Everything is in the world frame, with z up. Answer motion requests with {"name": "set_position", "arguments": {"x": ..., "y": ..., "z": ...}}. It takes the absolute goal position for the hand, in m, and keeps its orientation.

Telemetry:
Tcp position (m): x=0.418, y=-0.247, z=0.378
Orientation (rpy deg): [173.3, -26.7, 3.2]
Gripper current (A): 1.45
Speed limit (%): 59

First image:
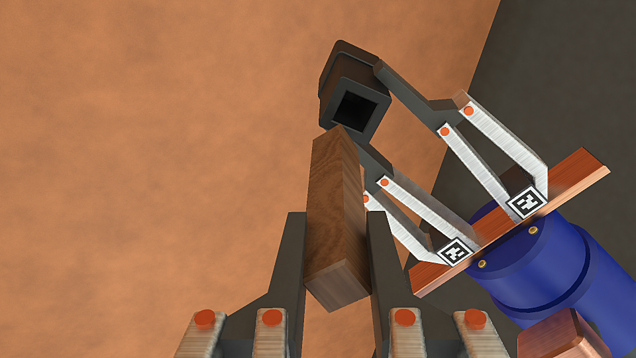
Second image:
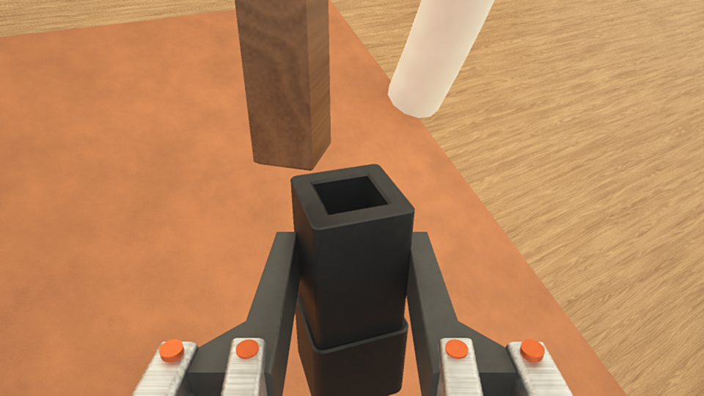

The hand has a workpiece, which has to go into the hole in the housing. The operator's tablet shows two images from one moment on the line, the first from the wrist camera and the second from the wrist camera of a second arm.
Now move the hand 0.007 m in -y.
{"name": "set_position", "arguments": {"x": 0.418, "y": -0.254, "z": 0.378}}
